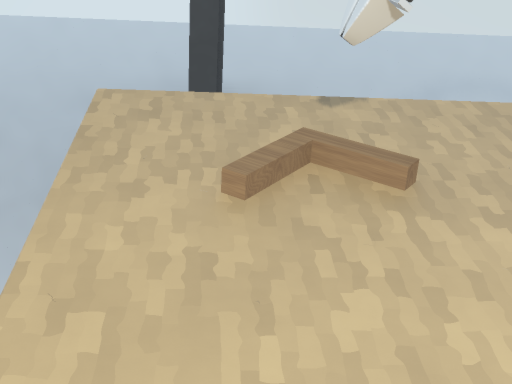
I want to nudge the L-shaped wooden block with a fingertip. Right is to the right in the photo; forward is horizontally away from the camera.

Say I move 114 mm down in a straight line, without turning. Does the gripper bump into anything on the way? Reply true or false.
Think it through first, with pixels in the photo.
Path of the gripper's tip: (346, 40) to (332, 163)
Height above the table: 118 mm to 4 mm
After 93 mm, a finger hits the L-shaped wooden block at (339, 144).
Answer: true
